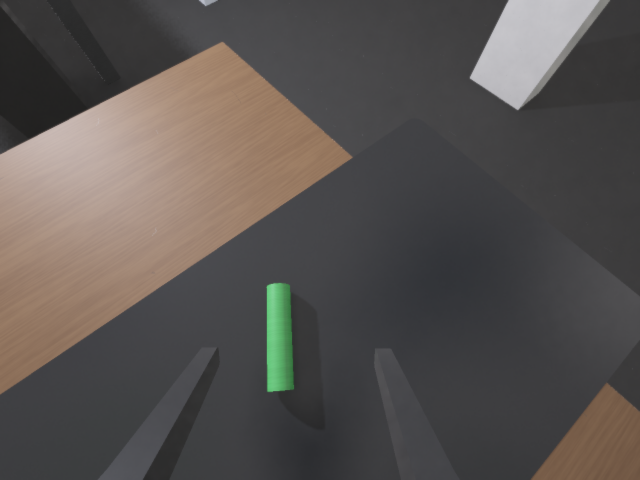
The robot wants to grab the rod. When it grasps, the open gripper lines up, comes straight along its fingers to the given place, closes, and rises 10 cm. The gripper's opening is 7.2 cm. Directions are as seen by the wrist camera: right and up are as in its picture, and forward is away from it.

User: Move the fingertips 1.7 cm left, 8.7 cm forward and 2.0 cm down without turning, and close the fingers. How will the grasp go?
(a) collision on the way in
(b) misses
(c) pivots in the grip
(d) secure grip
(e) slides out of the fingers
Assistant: d
